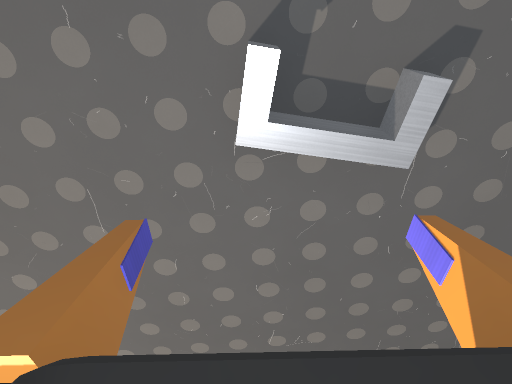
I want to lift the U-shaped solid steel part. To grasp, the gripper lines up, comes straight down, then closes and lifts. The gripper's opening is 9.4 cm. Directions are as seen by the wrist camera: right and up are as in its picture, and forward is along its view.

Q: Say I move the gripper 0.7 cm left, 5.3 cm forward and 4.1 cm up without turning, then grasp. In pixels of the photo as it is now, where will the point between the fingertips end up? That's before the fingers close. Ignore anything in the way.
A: [259, 142]

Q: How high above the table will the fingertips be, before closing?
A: 0.9 cm

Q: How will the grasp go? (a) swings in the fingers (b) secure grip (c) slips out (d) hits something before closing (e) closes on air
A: d
